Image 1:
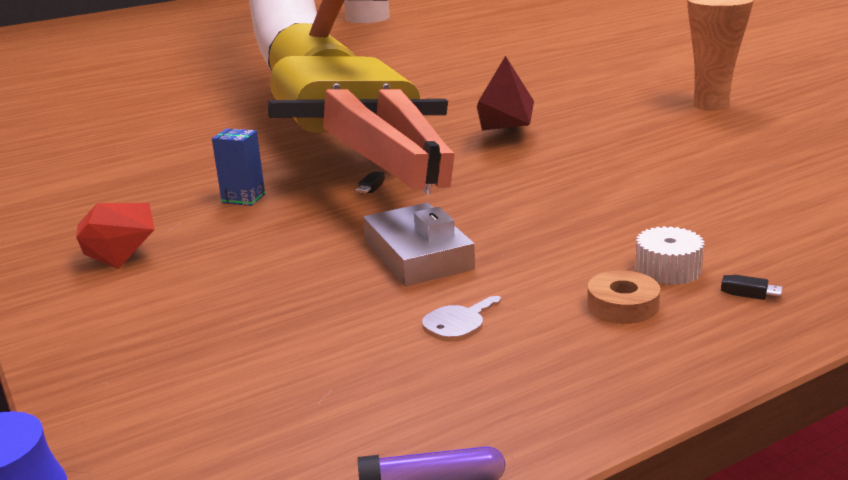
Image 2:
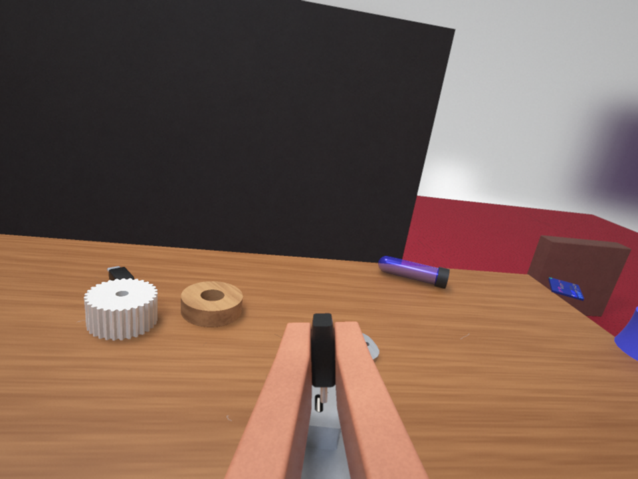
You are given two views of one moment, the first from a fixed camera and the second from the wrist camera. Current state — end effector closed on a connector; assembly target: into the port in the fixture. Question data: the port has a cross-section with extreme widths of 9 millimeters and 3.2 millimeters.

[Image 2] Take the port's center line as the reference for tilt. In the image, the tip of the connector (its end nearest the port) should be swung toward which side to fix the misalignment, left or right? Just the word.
left

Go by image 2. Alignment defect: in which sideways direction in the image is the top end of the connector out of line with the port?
Left

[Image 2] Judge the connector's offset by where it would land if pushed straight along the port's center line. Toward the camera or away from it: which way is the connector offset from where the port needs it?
Toward

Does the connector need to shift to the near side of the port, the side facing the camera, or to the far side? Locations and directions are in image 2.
far
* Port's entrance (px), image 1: (433, 216)
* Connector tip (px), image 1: (426, 192)
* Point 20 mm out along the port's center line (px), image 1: (431, 182)
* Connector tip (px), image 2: (323, 395)
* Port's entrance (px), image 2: (319, 403)
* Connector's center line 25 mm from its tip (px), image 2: (322, 329)
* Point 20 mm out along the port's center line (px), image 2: (326, 357)
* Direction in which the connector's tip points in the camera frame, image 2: [0.02, 0.95, 0.32]
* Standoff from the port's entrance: 11.1 mm
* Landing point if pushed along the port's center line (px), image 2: (319, 420)
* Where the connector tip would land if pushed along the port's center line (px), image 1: (427, 210)

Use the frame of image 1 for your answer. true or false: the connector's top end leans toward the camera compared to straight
false

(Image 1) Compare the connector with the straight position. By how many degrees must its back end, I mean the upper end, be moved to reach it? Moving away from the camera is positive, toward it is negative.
-2°

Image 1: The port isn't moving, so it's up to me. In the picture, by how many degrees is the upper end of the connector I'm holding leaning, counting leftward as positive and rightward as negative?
-9°
